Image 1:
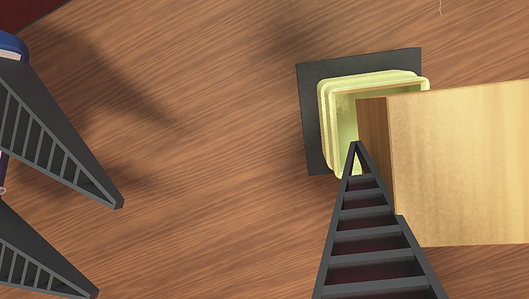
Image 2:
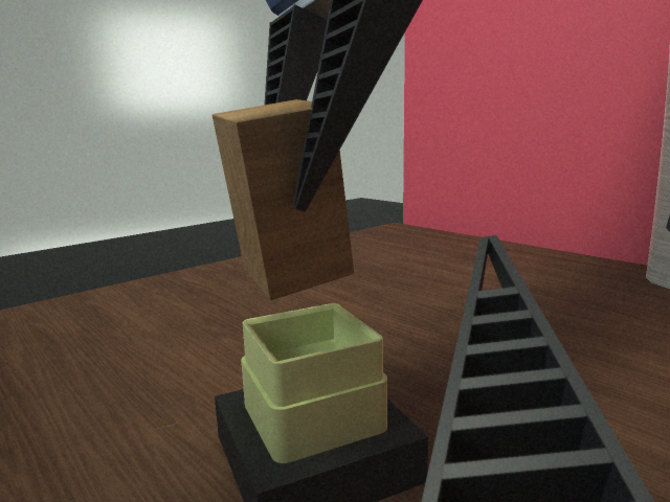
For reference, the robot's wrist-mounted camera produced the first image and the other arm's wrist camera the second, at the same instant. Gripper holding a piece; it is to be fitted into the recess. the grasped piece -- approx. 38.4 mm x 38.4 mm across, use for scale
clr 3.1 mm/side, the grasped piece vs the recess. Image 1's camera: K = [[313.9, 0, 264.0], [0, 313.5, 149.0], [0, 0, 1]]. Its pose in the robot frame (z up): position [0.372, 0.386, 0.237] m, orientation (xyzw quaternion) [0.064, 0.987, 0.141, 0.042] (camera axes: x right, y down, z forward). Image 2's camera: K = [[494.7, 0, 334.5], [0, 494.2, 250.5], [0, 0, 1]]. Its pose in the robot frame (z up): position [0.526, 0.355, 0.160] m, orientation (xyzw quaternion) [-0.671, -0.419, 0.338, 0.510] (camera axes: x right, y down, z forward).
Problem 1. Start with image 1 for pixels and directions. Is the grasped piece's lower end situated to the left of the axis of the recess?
No
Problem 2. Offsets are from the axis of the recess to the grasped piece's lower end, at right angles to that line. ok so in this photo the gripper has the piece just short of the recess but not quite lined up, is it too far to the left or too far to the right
too far to the right
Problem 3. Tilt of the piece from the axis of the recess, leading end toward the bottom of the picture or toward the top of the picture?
Down
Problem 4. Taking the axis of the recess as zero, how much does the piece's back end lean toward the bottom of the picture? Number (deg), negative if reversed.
-8
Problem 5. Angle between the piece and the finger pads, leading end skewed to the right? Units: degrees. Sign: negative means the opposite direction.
+7
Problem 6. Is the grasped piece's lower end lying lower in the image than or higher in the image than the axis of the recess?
Higher
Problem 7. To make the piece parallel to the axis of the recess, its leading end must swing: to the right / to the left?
Left
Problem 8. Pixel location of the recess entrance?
(379, 131)
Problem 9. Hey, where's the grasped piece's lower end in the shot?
(402, 135)
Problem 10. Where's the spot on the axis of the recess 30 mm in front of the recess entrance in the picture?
(398, 146)
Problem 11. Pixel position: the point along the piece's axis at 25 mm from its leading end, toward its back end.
(419, 142)
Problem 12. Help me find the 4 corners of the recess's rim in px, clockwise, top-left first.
(335, 95), (422, 84), (422, 164), (341, 173)
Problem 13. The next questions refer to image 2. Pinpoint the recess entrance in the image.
(309, 328)
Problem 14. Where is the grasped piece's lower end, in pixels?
(297, 271)
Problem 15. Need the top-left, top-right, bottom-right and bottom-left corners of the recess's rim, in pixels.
(249, 321), (333, 305), (374, 337), (279, 358)
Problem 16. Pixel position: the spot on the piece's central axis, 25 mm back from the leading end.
(288, 219)
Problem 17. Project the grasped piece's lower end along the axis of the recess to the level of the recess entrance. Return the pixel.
(299, 328)
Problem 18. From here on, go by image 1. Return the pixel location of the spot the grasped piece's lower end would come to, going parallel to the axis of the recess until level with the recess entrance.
(384, 123)
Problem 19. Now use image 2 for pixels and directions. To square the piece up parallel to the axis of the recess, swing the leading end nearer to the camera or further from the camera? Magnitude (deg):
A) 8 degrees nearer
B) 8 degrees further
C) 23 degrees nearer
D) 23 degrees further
A
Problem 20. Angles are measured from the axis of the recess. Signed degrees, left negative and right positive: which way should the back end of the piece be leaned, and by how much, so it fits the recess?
+6°
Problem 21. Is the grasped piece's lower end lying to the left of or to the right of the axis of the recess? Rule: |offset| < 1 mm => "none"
Left
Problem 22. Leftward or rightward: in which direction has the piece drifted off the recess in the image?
Leftward
